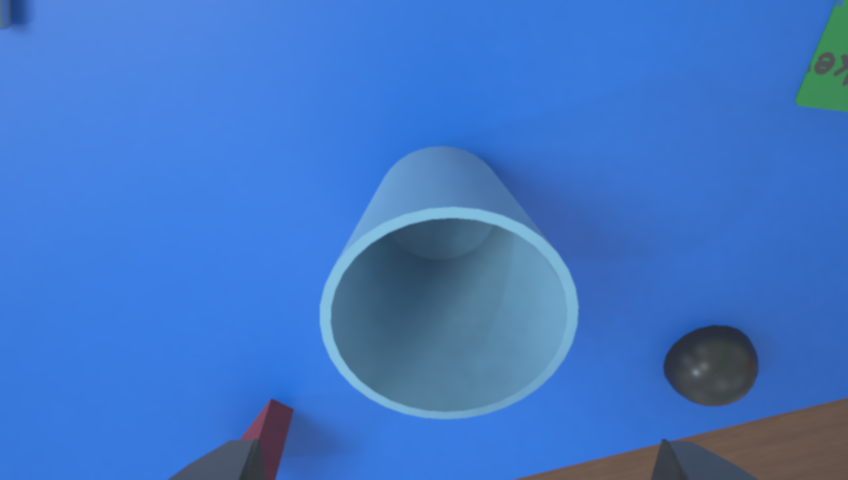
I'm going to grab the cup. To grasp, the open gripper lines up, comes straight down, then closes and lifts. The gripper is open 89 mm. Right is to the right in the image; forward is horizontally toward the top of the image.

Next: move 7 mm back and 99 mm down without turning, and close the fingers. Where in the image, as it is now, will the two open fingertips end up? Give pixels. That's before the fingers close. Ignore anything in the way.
(327, 264) and (559, 265)

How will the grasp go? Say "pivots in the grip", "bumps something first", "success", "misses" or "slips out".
success

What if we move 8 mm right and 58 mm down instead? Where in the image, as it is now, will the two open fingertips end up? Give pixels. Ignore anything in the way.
(333, 309) and (615, 311)

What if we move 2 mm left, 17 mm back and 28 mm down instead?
(288, 421) and (601, 422)
